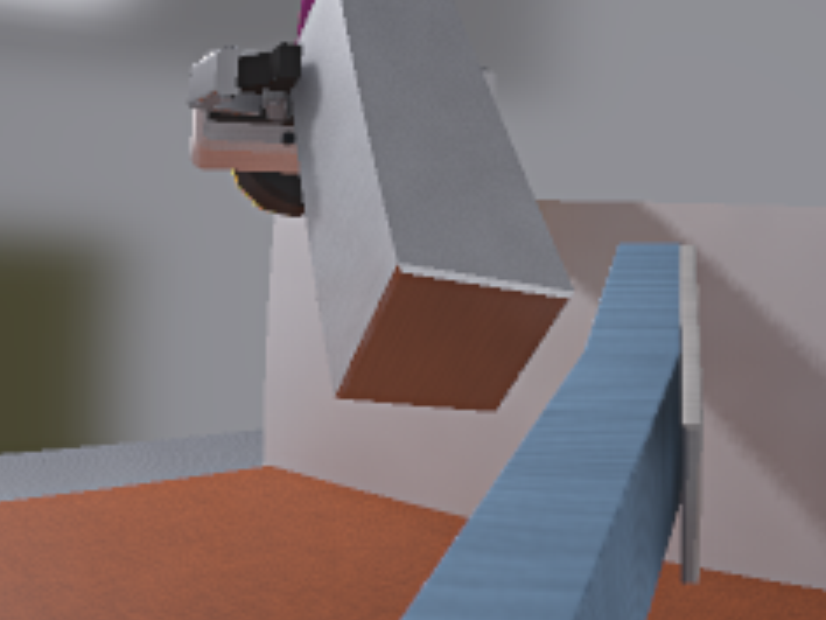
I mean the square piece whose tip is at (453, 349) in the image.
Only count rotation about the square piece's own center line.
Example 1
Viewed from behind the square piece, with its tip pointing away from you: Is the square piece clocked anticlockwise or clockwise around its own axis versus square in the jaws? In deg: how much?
10° anticlockwise
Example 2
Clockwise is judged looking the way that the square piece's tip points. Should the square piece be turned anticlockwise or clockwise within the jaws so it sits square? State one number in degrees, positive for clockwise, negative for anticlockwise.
10
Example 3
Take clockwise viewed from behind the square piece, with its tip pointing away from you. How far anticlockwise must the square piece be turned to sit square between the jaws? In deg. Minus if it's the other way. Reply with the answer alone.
-10
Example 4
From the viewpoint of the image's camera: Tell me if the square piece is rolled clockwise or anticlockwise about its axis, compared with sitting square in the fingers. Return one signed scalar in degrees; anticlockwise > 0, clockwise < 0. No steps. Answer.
-10
